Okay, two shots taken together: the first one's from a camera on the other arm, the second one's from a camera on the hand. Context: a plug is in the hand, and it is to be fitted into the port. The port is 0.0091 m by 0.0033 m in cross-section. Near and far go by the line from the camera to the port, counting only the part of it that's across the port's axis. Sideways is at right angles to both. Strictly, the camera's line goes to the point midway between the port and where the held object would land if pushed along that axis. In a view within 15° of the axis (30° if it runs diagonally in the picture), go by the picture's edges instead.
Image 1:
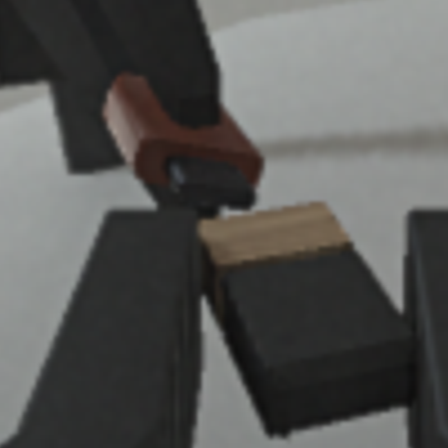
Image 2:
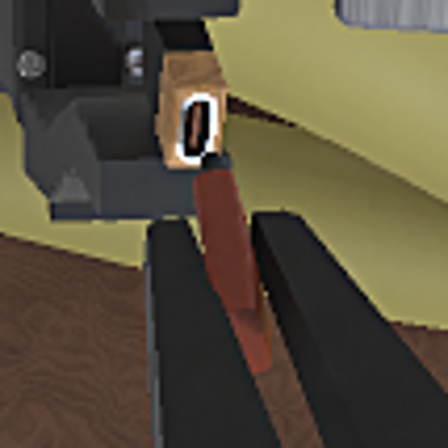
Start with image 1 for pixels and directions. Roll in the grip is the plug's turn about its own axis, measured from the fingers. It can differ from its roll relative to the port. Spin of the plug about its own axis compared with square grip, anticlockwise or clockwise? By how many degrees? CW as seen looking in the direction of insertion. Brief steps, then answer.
Across its tip, its midline runs from (214, 208) to (222, 184)
Square in the fingers, that would run from (218, 208) to (217, 184)
So it's rolled about 19° anticlockwise
Final answer: 19° anticlockwise

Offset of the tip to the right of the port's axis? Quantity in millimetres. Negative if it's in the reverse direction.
-1.5

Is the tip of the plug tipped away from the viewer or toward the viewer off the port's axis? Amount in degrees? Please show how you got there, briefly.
Tip at (218, 196)
10 mm back along its center line: (194, 157)
If it were straight, that would be at (193, 150)
The difference has a component of 6.2 px away from the viewer
At about 8.31 px/mm, that's 6.2 / 8.31 = 0.7 mm
Its back end leans asin(0.7 / 10) = 4° that way, so its tip points toward the viewer
Final answer: 4° toward

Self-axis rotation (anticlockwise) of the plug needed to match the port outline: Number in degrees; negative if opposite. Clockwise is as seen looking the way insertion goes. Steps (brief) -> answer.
Across its tip, its midline runs from (214, 208) to (222, 184)
Matched to the port, that would run from (218, 208) to (217, 184)
So it's rolled about 19° anticlockwise
Final answer: -19

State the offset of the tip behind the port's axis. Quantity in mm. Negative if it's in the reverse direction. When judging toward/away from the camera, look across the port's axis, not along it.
-2.0

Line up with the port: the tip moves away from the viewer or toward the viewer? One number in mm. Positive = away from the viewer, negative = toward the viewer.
2.0

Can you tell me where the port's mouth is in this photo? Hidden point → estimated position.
(260, 240)

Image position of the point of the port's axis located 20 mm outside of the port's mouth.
(207, 145)

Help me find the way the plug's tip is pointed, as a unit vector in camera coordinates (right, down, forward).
[0.35, 0.27, -0.90]

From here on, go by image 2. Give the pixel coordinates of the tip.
(215, 175)

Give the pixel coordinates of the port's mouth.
(197, 128)

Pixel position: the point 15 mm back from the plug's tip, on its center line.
(230, 254)

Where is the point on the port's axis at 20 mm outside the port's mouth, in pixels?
(229, 230)

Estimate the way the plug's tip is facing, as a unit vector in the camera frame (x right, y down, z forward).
[-0.01, -0.64, 0.76]

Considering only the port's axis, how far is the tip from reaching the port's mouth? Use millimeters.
6.9 mm

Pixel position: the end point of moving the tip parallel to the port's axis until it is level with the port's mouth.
(205, 142)

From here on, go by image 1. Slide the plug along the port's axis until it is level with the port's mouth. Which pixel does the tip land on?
(237, 232)

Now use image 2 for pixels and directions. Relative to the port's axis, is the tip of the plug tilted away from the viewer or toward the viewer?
away

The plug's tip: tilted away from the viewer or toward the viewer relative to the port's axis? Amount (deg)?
2° away

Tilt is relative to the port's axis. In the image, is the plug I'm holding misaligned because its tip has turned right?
Yes

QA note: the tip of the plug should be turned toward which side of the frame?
Left
